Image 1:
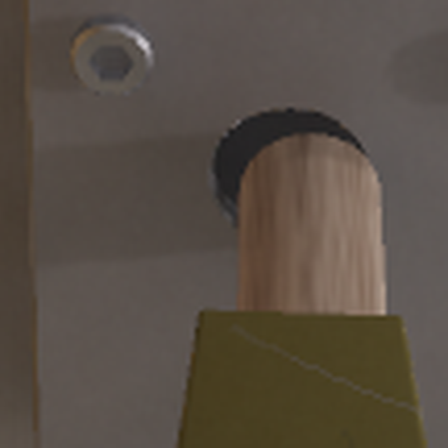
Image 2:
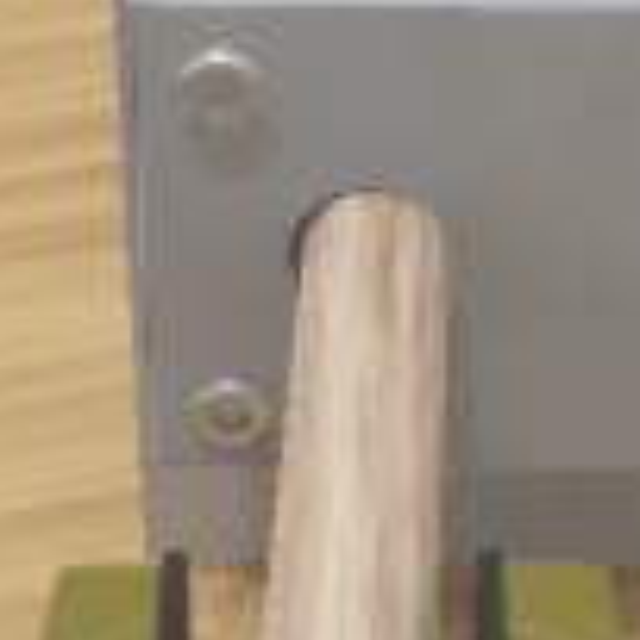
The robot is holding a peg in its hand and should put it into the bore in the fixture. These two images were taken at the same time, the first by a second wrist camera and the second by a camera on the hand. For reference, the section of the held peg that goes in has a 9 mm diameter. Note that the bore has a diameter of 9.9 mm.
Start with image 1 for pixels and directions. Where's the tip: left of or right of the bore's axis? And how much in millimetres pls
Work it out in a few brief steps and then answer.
Tip at (309, 194), bore at (288, 177)
Gap along the axis ≈ 1.3 mm
Pushed straight in, it lands at (309, 183)
Its miss has a component of 20.9 px right
Scale that way ≈ 15.47 px/mm
Offset = 20.9 / 15.47 = 1.4 mm
Final answer: Right, 1.4 mm

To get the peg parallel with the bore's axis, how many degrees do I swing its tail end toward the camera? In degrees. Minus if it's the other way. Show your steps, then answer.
If it were straight, the peg would be seen about 33° from end-on
It's seen about 32° from end-on
Its tail end leans 33 - 32 = 1° toward the camera, so its tip points away from the camera
Final answer: -1
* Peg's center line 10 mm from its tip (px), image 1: (311, 280)
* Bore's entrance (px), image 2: (369, 260)
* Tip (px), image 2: (376, 253)
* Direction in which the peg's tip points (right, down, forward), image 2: [0.05, -0.66, 0.75]
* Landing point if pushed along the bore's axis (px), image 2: (377, 242)

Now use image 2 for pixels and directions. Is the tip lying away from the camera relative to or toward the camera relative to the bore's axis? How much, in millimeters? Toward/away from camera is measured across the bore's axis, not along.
Toward, 1.4 mm

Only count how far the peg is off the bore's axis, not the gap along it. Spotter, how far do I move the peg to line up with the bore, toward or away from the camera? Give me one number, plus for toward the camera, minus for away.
-1.4 mm
